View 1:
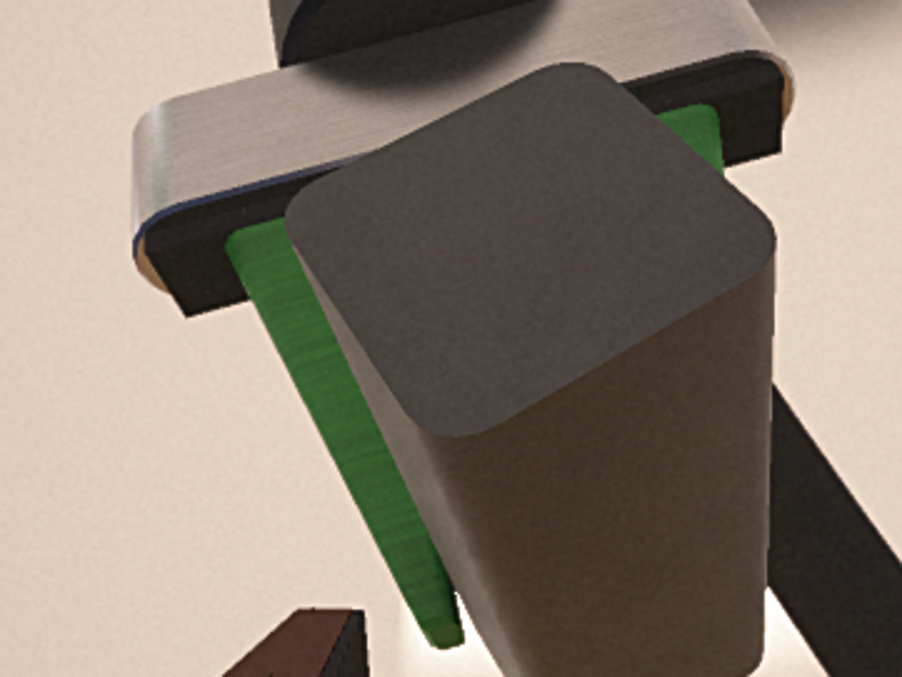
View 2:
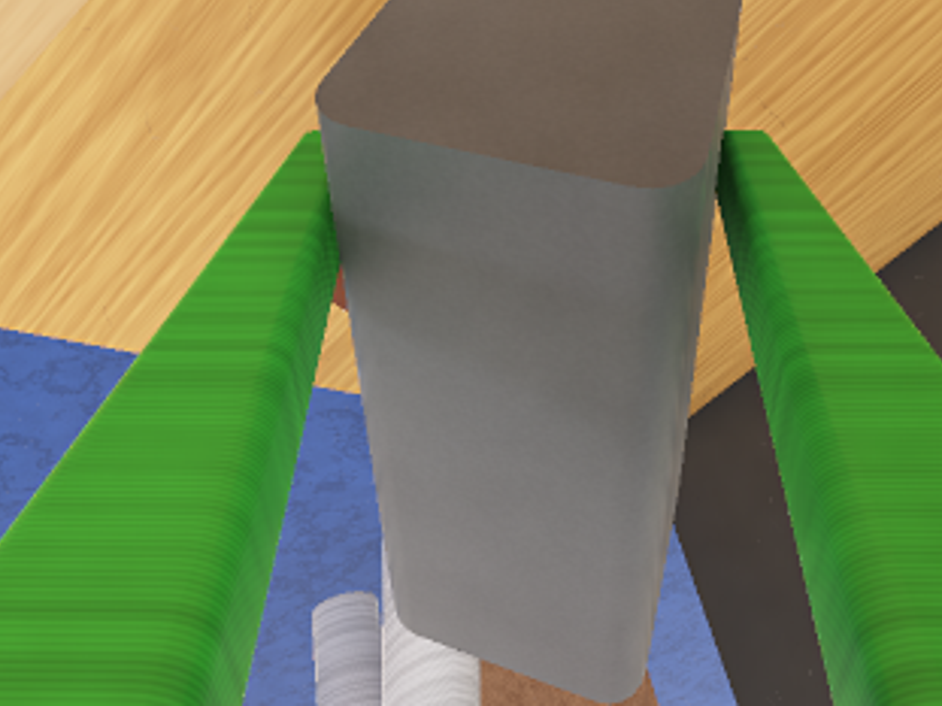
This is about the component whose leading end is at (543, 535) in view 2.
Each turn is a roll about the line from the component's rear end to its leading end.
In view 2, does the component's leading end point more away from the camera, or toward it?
away

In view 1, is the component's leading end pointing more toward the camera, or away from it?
toward

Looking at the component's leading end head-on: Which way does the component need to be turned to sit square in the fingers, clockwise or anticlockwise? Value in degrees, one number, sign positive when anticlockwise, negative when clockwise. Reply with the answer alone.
-17

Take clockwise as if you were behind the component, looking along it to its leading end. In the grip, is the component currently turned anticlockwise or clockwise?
clockwise
